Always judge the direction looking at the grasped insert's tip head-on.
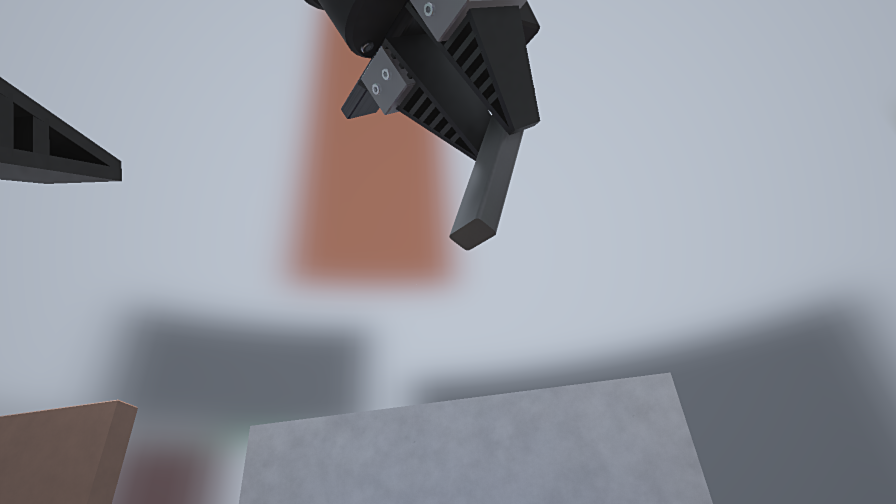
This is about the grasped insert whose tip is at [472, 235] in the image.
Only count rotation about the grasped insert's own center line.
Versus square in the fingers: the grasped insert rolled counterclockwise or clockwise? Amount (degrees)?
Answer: clockwise, 5°
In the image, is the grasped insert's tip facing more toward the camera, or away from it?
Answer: toward
